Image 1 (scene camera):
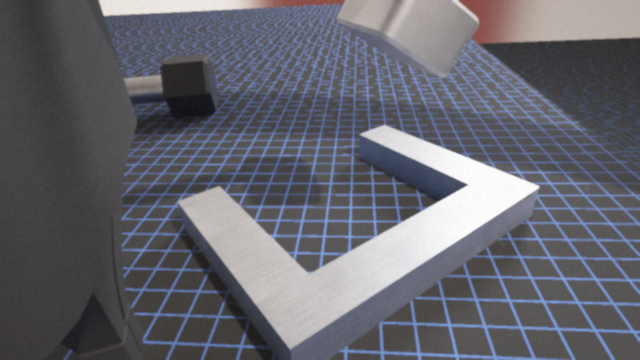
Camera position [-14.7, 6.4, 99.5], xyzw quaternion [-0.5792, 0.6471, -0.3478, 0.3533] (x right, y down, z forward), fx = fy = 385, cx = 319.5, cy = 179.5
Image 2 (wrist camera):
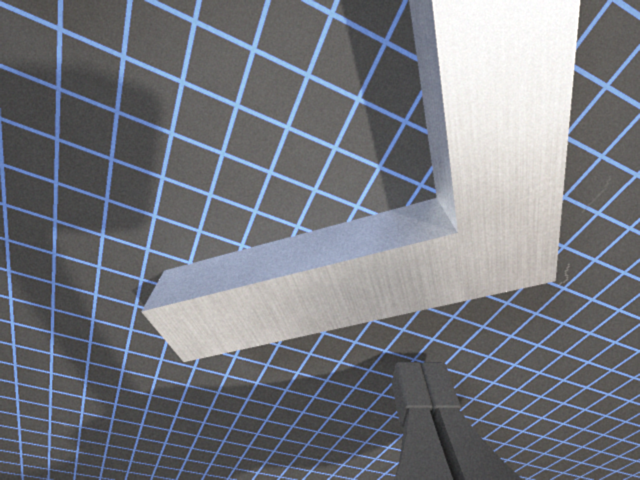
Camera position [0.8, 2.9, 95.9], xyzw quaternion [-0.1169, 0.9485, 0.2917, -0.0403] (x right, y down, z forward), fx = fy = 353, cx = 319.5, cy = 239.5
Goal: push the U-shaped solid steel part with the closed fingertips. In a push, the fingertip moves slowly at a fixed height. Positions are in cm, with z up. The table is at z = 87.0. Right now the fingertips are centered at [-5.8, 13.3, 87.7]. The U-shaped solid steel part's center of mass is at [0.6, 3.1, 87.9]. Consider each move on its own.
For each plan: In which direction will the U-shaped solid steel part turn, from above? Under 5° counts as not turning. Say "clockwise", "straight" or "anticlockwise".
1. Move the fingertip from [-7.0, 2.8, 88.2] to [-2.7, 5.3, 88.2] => clockwise
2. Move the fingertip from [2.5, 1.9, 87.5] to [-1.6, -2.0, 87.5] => clockwise
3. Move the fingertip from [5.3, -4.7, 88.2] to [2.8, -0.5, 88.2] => straight
